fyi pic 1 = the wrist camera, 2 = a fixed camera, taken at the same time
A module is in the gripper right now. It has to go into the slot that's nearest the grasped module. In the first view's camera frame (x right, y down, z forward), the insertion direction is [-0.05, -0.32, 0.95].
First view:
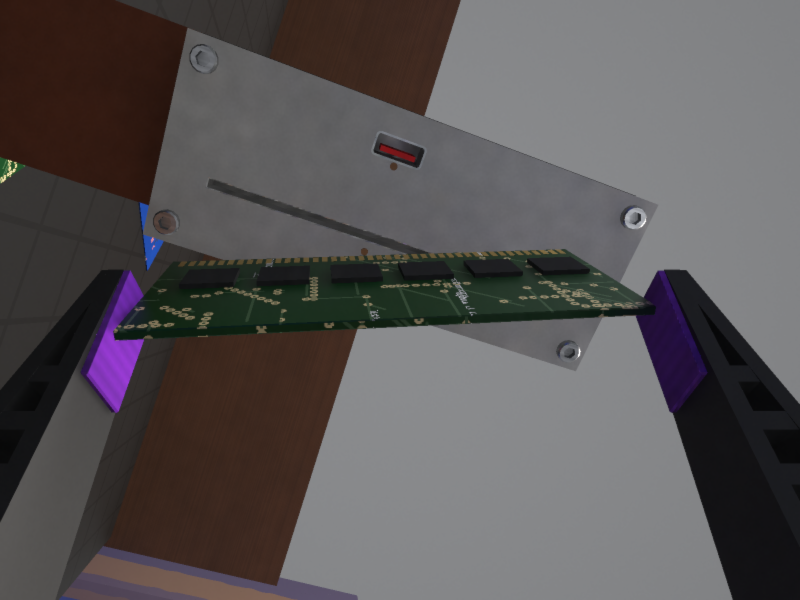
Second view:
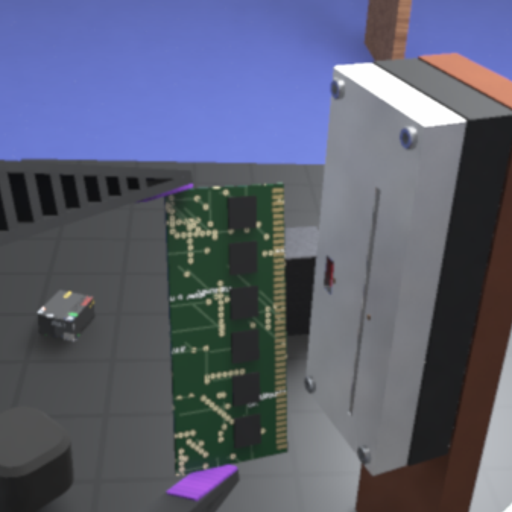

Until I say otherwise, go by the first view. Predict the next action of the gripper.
Tilt the module's rear end 5° left, pivoting on its leading end. Twist it 19° clockwise, as seen from its rear end. Move the module 2 mm left and 1 mm down in the image. Then slide it straight in.

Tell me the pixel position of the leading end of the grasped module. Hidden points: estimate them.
(377, 258)

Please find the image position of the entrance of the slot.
(369, 237)

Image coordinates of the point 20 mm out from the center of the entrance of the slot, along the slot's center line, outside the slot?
(369, 254)

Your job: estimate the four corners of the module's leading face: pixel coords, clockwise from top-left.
(183, 261), (556, 249), (555, 255), (184, 268)

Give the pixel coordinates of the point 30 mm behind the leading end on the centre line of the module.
(394, 304)

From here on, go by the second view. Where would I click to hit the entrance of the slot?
(362, 310)

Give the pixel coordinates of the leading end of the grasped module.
(285, 321)

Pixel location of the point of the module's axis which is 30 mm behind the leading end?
(196, 333)

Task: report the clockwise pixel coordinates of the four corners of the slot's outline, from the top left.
(375, 192), (379, 195), (351, 412), (348, 408)

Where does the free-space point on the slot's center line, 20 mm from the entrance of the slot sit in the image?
(309, 322)

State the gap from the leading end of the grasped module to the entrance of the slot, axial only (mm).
28 mm

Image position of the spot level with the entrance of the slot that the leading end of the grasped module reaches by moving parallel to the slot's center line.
(360, 304)

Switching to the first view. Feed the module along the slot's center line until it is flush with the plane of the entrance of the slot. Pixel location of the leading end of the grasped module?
(375, 232)

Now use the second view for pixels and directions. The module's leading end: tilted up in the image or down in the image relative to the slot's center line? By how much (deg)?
down, 4°

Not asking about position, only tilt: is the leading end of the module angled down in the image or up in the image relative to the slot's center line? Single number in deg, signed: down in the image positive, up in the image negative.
4
